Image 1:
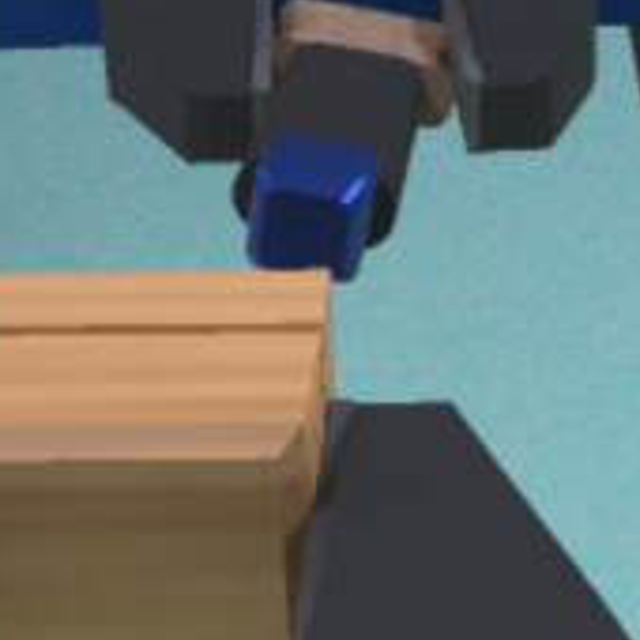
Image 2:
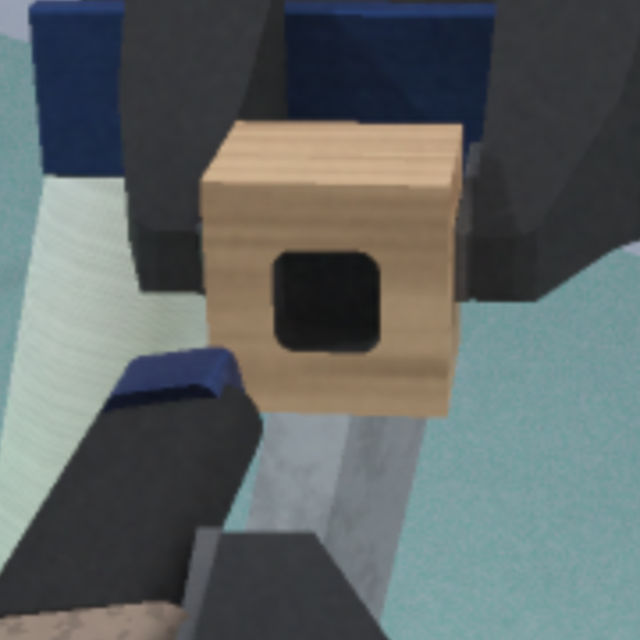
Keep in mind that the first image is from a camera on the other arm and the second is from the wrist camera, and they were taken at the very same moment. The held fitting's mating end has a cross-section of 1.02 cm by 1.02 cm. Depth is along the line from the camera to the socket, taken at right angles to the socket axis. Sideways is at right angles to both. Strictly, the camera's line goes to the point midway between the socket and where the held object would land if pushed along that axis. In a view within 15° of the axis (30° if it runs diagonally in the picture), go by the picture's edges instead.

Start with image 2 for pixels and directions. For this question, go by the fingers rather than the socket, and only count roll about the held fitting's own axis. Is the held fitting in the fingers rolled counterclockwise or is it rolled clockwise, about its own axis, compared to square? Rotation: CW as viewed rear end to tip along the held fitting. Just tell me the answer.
Counterclockwise
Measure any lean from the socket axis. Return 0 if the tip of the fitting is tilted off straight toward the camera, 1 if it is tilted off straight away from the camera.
0
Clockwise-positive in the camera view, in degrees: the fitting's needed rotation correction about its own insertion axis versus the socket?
11°
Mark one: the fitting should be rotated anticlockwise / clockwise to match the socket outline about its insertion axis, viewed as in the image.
clockwise
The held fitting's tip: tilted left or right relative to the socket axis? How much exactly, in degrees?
Right, 2 degrees
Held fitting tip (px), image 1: (303, 234)
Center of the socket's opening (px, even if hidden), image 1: (167, 426)
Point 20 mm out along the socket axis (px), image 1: (201, 309)
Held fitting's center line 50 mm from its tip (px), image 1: (362, 65)
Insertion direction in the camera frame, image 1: [0.00, 0.46, -0.89]
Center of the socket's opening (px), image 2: (326, 302)
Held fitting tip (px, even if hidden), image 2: (198, 391)
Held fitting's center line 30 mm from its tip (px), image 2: (109, 559)
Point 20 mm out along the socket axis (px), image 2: (300, 378)
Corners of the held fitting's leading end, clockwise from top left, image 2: (148, 358), (228, 347), (247, 423), (168, 433)
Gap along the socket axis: 29.5 mm
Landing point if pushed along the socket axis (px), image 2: (250, 277)
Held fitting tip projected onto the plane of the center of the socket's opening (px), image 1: (271, 395)
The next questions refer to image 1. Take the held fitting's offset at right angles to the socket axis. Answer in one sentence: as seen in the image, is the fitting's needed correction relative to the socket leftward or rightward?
Its needed correction is leftward.
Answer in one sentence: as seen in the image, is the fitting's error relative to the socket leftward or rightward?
Its error is rightward.
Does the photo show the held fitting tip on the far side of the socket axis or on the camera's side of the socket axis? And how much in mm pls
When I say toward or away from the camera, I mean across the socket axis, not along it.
Camera's side, 4.5 mm
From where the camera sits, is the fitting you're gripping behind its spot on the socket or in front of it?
In front
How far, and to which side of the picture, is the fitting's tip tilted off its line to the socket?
3° to the left
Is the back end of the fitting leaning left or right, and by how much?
Right, 3°
